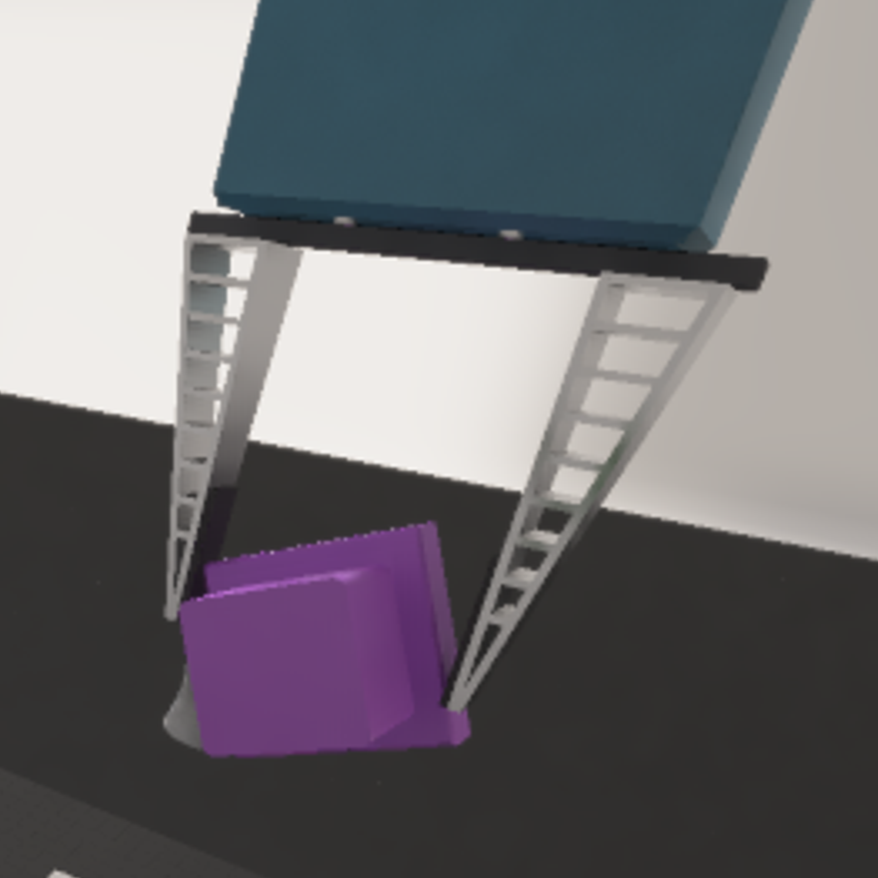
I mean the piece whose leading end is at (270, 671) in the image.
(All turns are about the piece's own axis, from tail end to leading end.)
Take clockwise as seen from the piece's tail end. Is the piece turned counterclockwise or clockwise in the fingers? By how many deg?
clockwise, 26°
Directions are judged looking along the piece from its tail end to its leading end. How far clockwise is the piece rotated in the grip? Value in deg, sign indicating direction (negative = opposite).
+26
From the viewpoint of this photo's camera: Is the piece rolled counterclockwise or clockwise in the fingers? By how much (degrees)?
counterclockwise, 26°
